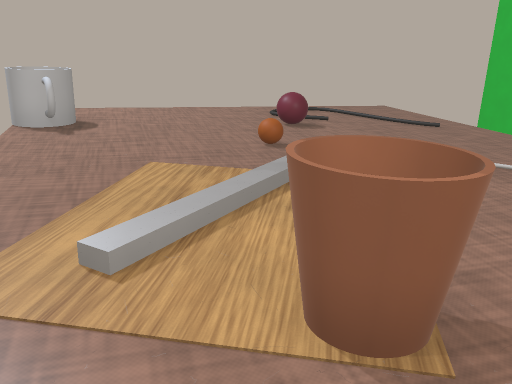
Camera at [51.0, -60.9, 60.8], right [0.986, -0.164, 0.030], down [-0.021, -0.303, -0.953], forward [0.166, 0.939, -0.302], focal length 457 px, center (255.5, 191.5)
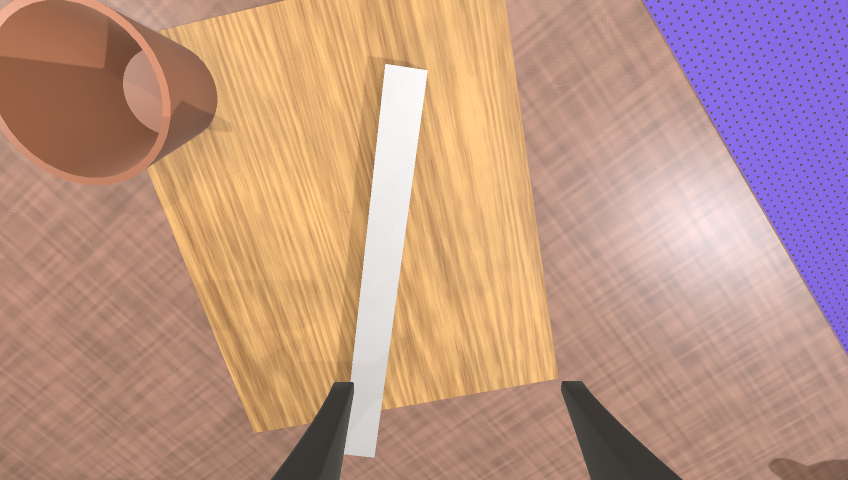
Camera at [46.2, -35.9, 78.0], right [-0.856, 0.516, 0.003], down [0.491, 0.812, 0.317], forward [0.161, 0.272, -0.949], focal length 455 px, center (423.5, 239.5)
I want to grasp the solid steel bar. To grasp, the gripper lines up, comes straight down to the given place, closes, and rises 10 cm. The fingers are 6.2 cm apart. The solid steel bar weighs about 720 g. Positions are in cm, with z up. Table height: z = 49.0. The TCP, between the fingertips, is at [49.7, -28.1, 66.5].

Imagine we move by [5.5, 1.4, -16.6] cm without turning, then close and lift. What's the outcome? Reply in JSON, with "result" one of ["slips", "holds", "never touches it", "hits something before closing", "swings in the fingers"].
{"result": "holds"}

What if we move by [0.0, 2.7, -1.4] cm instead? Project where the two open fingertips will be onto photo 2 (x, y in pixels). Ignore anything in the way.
[403, 417] and [583, 416]

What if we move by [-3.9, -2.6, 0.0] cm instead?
[421, 252] and [650, 251]

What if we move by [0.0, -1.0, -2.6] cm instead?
[349, 319] and [527, 318]

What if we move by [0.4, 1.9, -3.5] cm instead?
[387, 370] and [548, 369]

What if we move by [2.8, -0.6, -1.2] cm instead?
[277, 389] and [465, 388]
